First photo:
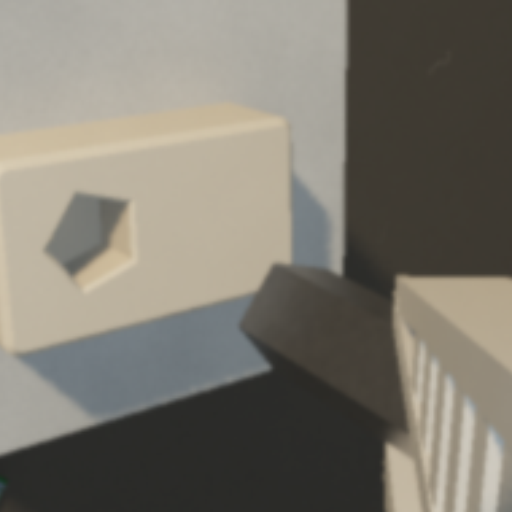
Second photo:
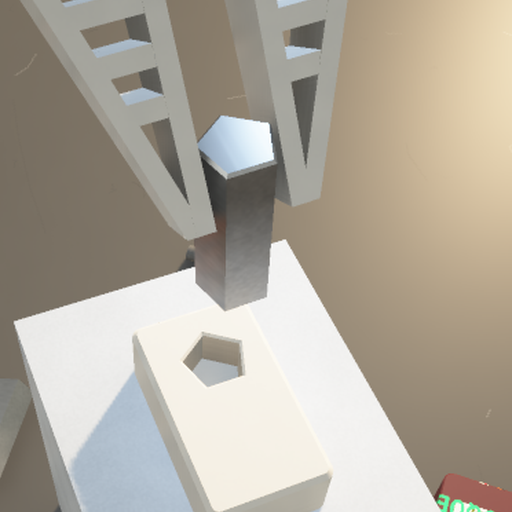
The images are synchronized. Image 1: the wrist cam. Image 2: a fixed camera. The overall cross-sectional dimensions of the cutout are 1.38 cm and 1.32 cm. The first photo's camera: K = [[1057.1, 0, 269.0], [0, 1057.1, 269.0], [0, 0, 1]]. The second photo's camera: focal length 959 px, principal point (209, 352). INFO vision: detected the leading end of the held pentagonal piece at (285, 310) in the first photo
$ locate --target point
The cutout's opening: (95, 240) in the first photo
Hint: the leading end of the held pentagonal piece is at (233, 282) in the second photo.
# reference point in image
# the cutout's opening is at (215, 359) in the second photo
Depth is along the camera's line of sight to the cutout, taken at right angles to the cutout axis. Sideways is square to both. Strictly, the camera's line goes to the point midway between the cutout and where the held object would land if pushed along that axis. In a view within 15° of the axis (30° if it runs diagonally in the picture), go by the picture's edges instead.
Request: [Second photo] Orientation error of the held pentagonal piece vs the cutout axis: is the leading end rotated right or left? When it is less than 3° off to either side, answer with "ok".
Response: ok
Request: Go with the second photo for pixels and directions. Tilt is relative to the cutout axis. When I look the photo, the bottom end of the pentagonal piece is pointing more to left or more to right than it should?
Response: right
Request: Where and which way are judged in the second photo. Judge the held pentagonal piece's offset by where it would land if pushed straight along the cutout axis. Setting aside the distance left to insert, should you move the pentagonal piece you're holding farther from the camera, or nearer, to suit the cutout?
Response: Farther
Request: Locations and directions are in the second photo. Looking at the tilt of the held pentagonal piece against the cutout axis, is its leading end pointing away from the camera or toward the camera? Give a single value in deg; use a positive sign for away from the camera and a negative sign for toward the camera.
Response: +1
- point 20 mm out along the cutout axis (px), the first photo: (166, 280)
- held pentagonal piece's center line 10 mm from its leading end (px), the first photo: (338, 340)
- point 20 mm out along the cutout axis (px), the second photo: (218, 306)
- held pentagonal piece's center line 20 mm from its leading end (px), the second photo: (235, 212)
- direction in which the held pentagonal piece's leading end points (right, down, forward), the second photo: [0.01, 0.53, 0.85]
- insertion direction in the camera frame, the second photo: [-0.03, 0.54, 0.84]
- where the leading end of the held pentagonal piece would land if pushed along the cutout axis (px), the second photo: (225, 383)
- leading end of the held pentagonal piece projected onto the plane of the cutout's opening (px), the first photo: (137, 233)
